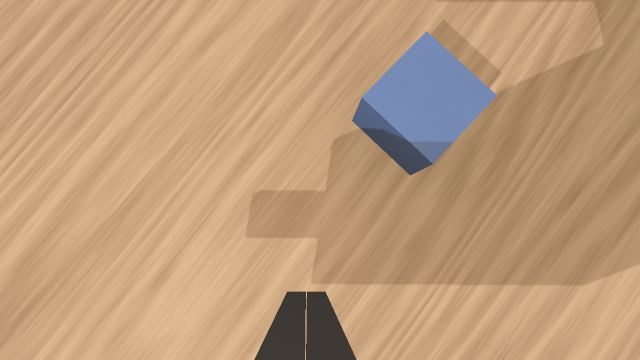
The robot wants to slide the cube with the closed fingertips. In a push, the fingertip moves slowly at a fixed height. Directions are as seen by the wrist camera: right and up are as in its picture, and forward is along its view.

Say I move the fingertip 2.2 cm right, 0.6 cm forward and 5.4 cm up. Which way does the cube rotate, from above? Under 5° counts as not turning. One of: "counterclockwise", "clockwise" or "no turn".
clockwise
